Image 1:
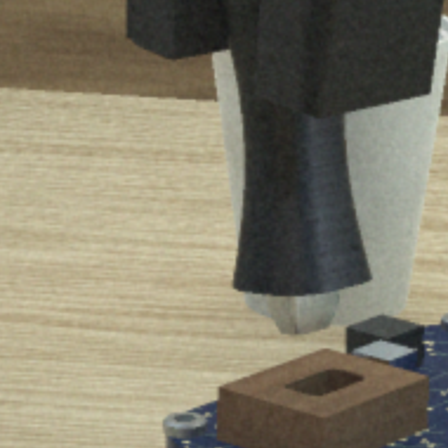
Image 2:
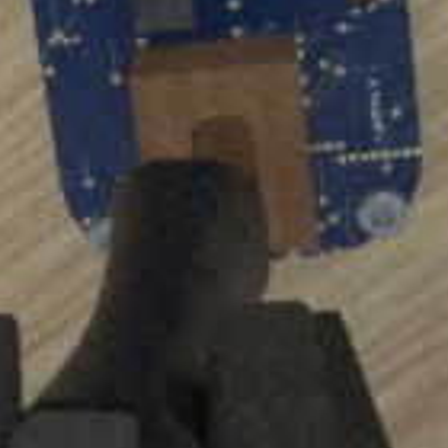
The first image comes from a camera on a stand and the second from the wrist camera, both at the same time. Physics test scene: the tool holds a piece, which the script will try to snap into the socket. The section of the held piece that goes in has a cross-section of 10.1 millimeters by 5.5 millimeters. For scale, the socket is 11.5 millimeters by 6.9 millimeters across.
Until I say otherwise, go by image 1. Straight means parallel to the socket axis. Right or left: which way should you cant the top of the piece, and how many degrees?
Right, 4.0 degrees
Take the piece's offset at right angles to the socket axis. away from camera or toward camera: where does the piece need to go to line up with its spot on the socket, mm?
toward camera, 0.9 mm
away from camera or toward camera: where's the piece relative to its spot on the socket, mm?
away from camera, 0.9 mm
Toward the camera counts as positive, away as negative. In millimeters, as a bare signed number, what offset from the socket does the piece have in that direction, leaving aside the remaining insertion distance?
-0.9
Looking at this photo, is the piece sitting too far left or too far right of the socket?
It's sitting too far left.
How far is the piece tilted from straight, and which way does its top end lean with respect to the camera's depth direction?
5.9 degrees, top end away from the camera
